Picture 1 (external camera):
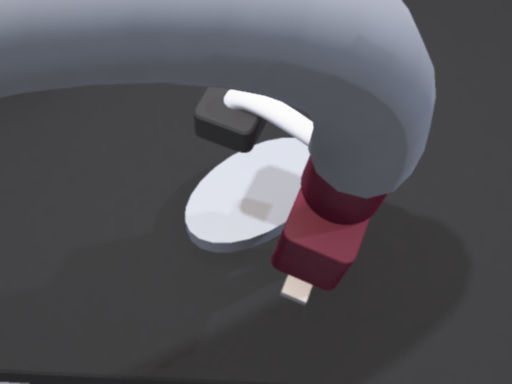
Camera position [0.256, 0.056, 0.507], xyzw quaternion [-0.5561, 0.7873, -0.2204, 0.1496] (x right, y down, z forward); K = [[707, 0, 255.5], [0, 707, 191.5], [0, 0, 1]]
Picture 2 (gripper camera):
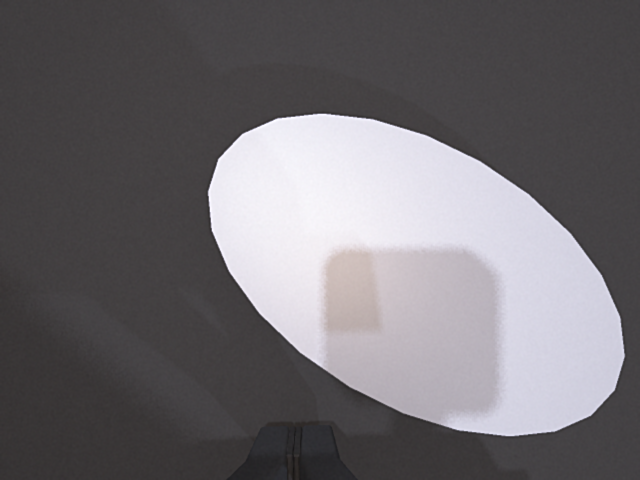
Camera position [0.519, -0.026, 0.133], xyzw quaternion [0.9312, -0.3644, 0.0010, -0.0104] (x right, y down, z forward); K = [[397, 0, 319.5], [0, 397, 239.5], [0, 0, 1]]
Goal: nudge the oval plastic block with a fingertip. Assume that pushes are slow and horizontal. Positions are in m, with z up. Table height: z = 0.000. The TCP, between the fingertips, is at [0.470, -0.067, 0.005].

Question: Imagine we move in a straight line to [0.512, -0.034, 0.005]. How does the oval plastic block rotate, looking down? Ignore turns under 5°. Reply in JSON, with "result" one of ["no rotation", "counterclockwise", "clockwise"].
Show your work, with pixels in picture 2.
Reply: The push goes from [296, 445] to [323, 282].
In picture 2, it goes mostly up.
The center of mass is at [408, 271].
The push's line passes left of the center of mass.
Pushing up, left of the center of mass, turns it clockwise.
Answer: {"result": "clockwise"}
